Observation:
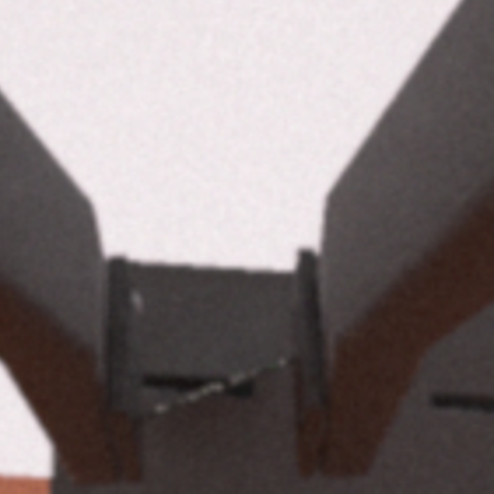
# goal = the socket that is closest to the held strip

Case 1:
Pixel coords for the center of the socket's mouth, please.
[182, 384]
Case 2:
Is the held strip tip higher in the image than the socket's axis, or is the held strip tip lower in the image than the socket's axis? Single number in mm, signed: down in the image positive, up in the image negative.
0.4
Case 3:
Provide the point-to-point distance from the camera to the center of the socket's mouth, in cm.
13.8 cm
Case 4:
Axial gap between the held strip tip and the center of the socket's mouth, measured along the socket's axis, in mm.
Unclear from nearly end-on: probably 0 to 4 mm. A side view would help.
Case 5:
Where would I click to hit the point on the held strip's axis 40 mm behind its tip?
[216, 391]
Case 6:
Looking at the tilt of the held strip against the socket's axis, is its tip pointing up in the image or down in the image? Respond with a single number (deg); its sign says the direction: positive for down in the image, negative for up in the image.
0
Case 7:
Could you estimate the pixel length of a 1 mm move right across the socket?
9.4
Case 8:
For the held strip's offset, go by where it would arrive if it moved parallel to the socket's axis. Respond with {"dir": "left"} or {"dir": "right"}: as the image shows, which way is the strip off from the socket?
{"dir": "right"}
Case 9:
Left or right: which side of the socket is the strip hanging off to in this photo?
right
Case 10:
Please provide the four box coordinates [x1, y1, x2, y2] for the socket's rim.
[111, 372, 252, 396]
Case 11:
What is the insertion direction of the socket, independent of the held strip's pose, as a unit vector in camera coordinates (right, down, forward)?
[0.02, -0.03, 1.00]
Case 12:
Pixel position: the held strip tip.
[218, 388]
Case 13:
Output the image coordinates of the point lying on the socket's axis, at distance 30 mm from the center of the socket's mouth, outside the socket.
[171, 385]
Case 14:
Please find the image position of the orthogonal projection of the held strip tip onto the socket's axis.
[182, 384]
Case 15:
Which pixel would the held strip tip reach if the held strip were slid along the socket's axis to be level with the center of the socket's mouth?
[218, 388]
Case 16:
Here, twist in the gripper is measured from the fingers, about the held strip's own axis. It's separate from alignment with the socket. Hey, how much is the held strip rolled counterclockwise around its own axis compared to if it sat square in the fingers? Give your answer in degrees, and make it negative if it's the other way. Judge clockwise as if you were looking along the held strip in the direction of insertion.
19
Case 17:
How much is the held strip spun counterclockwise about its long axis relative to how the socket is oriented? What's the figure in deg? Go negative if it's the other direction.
25
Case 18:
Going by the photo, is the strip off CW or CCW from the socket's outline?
It's off 25° CCW.
